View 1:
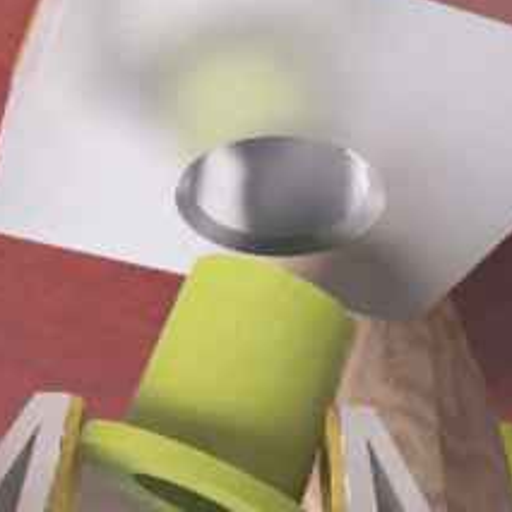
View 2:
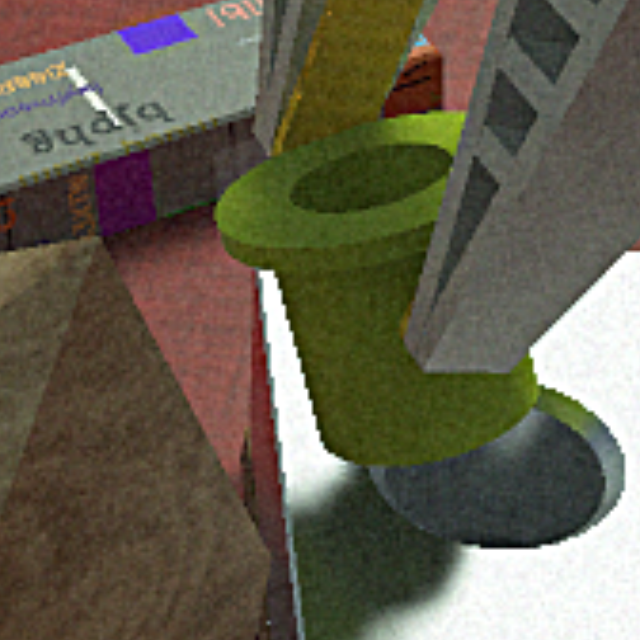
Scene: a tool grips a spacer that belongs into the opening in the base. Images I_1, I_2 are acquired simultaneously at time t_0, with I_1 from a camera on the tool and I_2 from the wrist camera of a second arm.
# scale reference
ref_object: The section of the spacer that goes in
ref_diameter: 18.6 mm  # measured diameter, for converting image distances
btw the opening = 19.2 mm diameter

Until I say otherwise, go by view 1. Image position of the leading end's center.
(272, 300)
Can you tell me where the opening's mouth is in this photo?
(279, 200)
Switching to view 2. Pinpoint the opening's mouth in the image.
(496, 459)
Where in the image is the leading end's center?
(428, 409)
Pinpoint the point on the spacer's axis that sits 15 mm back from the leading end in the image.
(387, 243)
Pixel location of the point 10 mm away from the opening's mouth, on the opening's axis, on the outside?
(509, 368)
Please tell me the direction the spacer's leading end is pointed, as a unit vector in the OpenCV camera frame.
[0.22, 0.82, 0.53]
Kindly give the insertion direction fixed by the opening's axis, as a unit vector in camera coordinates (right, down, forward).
[-0.08, 0.68, 0.73]
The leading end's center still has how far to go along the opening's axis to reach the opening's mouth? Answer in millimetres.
7.5 mm
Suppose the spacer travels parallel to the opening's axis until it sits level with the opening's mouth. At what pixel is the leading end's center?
(421, 477)
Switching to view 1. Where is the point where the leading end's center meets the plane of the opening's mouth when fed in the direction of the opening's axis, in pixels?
(273, 237)
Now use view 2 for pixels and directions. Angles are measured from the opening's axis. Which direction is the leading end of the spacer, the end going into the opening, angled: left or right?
right
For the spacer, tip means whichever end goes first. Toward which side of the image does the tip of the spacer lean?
Right
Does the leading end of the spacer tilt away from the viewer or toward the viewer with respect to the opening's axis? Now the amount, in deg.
toward, 13°
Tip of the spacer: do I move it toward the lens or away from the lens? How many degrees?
Away from the lens, 13°
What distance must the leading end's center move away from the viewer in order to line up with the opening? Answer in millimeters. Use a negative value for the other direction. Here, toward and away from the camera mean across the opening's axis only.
+3.5
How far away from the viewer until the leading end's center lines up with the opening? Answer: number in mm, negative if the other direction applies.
+3.5
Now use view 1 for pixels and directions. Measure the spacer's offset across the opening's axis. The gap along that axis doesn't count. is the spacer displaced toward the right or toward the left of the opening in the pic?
toward the left
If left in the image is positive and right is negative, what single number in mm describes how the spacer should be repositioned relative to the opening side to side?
-0.7 mm
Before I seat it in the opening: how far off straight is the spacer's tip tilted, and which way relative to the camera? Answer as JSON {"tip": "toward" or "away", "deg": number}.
{"tip": "toward", "deg": 8}
